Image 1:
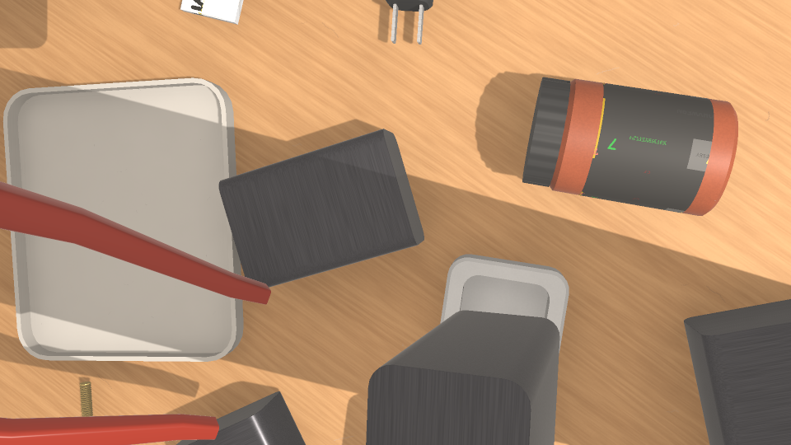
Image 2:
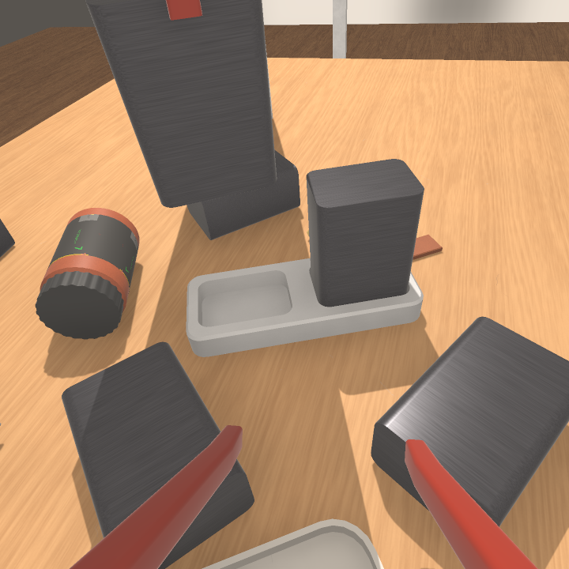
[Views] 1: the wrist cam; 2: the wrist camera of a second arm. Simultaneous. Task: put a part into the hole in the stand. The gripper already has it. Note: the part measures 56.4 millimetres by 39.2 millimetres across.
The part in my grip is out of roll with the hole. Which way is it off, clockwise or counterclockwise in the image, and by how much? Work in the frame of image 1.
Counterclockwise, by 6.0°.
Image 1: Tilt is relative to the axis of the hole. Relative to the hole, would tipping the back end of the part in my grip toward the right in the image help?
Yes
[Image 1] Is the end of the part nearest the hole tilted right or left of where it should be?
right
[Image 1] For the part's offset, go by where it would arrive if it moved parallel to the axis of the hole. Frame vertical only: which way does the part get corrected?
Toward the bottom
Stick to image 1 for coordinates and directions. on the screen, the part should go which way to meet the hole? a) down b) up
a
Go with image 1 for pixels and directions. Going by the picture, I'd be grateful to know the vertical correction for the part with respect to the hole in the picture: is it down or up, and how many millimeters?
Down, 1.5 mm
